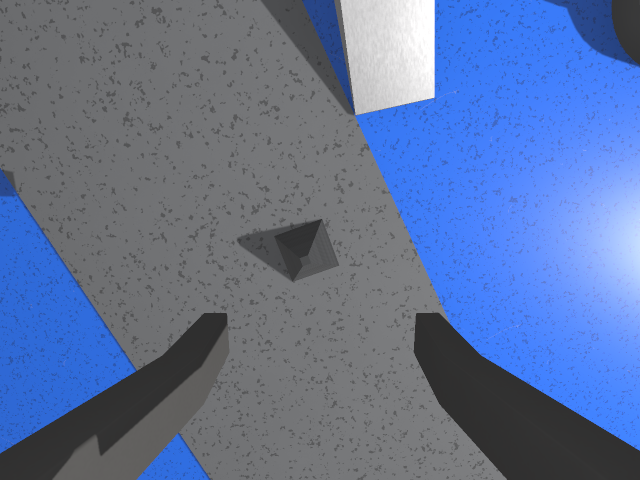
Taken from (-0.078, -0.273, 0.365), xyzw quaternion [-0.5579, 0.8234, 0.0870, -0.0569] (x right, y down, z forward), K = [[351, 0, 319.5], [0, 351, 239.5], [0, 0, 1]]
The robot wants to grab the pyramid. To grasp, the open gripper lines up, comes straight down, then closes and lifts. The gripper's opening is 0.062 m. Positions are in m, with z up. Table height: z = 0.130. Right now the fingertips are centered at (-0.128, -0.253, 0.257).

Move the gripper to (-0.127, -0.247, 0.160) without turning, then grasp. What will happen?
The fingers miss it, and close on air.

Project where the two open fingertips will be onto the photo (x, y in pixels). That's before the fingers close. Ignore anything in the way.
(258, 259) and (361, 259)

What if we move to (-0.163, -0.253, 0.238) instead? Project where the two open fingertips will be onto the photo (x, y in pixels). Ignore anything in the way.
(276, 384) and (429, 384)

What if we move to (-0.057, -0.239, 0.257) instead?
(84, 142) and (293, 142)

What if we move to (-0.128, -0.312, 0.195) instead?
(369, 234) and (495, 233)

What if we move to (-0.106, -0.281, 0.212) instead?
(291, 220) and (433, 220)

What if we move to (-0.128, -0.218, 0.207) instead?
(188, 309) and (318, 309)

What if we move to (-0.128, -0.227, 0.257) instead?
(159, 359) and (342, 359)

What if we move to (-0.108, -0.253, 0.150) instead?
(259, 224) and (358, 223)

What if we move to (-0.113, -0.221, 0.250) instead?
(132, 318) and (308, 318)
